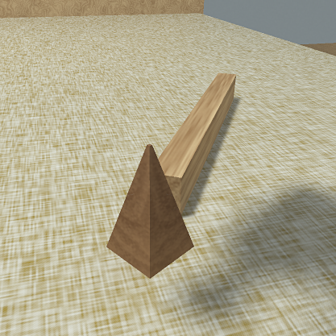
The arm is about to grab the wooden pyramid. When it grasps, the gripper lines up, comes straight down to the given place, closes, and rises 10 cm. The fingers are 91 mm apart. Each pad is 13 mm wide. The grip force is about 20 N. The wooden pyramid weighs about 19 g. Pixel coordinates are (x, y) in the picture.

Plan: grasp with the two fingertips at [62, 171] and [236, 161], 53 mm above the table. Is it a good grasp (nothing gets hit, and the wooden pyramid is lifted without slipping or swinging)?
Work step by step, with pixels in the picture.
Way in: clear.
The fingers overlap it by 13 mm from their tips.
Width at the pads: 11 mm
Once gripped, the pads press on it about 20° from head-on.
Weight: about 19 g
Center of mass: [150, 223], 0 mm horizontally from the middle of where it's gripped
The pads can hold that.
Answer: Yes.
